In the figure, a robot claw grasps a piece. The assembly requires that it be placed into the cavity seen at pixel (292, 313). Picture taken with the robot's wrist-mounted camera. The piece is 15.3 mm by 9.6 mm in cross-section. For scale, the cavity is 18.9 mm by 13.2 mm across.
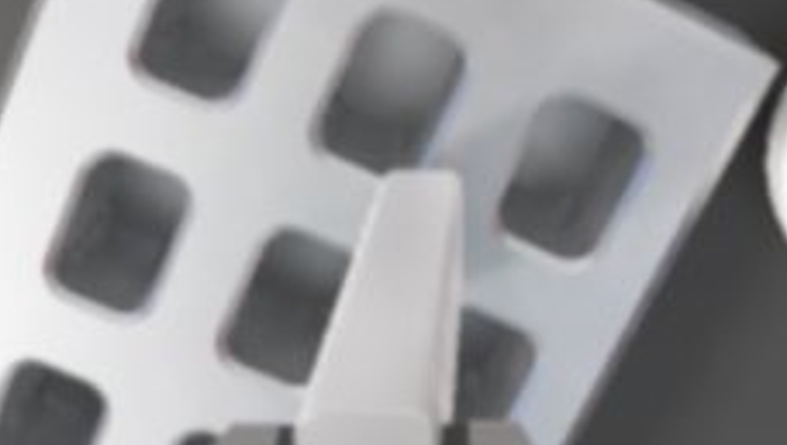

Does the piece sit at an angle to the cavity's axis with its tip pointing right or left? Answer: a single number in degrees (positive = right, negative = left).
1
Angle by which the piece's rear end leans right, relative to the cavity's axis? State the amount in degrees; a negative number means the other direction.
-1
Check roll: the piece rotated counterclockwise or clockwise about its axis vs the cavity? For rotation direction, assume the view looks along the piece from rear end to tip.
counterclockwise
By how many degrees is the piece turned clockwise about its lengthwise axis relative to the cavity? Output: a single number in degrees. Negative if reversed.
-25
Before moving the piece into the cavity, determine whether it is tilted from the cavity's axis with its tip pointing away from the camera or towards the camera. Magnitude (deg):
1 deg away
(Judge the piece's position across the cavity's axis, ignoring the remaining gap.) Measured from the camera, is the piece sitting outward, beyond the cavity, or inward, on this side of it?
Inward
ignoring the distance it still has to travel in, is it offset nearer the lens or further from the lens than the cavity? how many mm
nearer the lens, 14.2 mm
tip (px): (422, 232)
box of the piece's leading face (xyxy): [381, 170, 462, 293]
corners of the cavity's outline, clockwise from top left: (273, 224), (372, 267), (311, 399), (214, 357)
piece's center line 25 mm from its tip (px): (411, 286)
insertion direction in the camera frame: [-0.01, -0.46, 0.89]
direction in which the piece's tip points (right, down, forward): [0.00, -0.44, 0.90]
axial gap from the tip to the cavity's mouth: 1.3 mm
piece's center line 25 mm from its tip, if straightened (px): (415, 292)
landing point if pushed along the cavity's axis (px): (422, 229)
